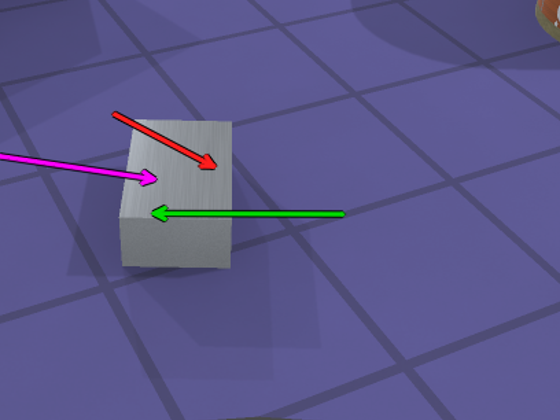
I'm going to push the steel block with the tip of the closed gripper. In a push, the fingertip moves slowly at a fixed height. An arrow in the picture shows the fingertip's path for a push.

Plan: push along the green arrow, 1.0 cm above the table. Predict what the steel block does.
It slides, and turns clockwise by about 40° (seen from above).

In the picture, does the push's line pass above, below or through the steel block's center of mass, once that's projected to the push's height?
Below it

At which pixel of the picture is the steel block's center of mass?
[180, 190]

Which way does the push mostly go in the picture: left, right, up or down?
left
